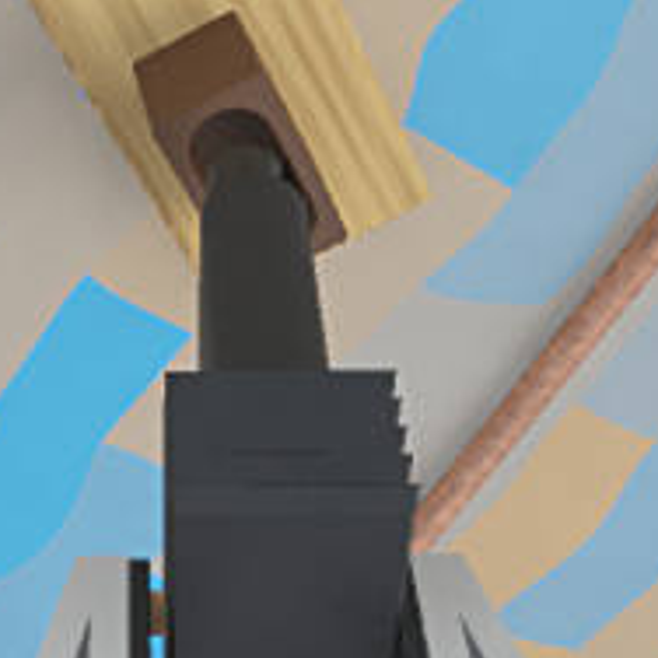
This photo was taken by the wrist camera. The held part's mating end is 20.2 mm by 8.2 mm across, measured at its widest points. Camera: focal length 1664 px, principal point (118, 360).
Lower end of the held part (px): (242, 220)
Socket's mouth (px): (253, 186)
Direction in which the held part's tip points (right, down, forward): [0.01, -0.62, 0.78]
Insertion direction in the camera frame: [-0.13, -0.60, 0.79]
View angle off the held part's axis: 33.9 degrees
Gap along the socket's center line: 12.1 mm
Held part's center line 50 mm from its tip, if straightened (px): (353, 527)
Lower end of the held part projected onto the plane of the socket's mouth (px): (221, 165)
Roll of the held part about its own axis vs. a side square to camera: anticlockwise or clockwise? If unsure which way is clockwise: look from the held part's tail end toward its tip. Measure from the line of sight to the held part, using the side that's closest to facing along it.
Clockwise
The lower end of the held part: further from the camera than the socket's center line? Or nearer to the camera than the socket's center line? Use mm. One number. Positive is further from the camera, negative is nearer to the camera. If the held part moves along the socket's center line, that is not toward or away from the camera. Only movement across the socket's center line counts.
-4.4
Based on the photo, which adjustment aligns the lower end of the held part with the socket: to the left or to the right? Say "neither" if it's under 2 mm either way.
Right
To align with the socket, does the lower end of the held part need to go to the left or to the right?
Right
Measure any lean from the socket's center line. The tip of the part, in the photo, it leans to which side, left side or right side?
right
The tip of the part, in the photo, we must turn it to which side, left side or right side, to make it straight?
left
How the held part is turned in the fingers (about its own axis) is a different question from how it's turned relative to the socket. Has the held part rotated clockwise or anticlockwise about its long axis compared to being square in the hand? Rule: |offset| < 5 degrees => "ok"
ok
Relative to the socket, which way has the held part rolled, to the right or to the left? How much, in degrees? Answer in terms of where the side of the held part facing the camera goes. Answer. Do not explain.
Right, 26.6 degrees
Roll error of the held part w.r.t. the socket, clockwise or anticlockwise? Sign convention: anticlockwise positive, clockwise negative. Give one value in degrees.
-26.6
